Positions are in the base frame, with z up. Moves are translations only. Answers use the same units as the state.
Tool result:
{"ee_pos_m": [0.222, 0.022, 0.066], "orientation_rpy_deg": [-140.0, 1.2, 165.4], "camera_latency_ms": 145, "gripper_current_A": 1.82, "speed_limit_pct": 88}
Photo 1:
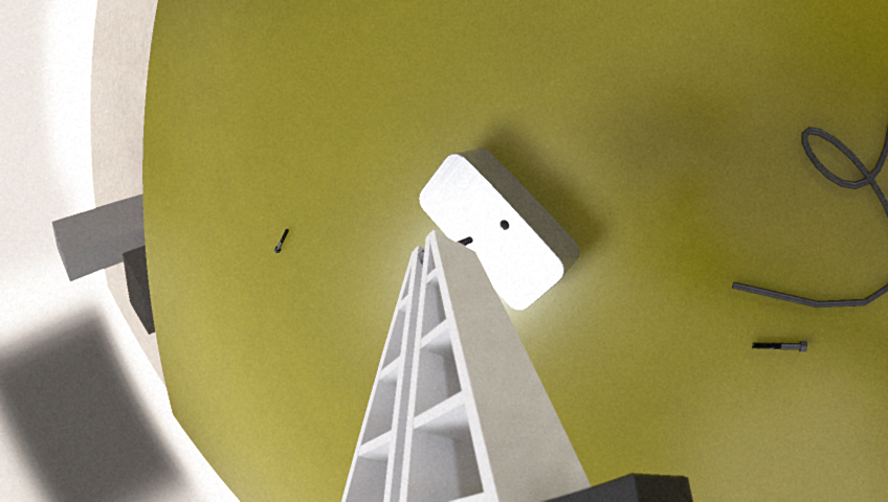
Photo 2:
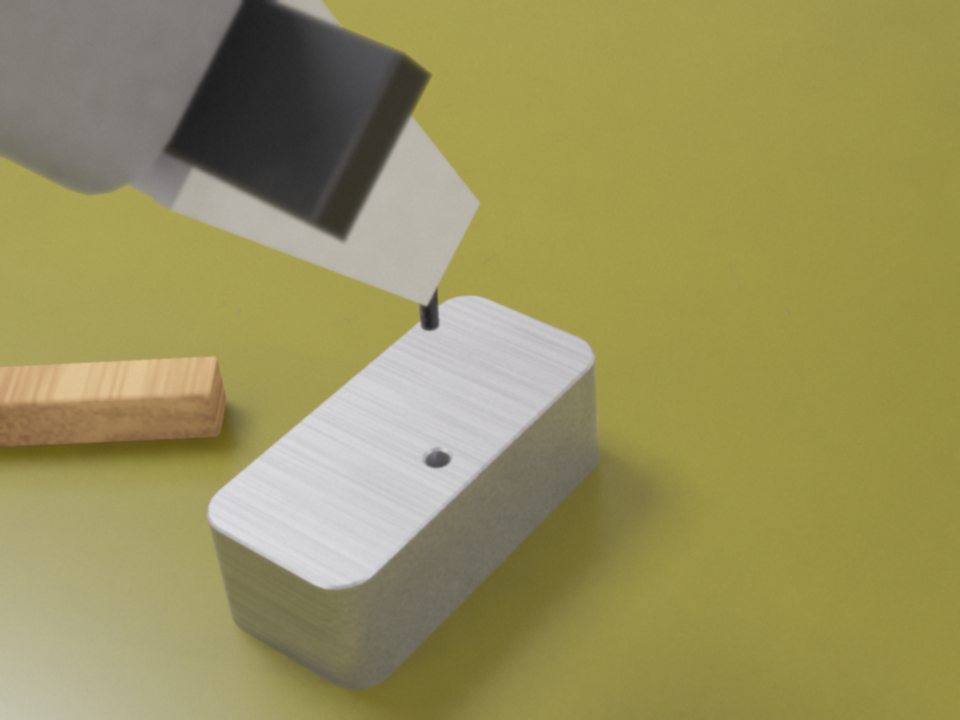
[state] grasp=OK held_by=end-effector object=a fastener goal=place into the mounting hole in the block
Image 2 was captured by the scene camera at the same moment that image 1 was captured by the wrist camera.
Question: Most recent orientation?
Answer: [-140.0, 1.2, 165.4]
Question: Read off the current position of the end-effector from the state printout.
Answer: [0.222, 0.022, 0.066]
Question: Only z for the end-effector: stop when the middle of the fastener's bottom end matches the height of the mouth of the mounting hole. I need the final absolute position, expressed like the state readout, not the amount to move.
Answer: [0.222, 0.022, 0.040]
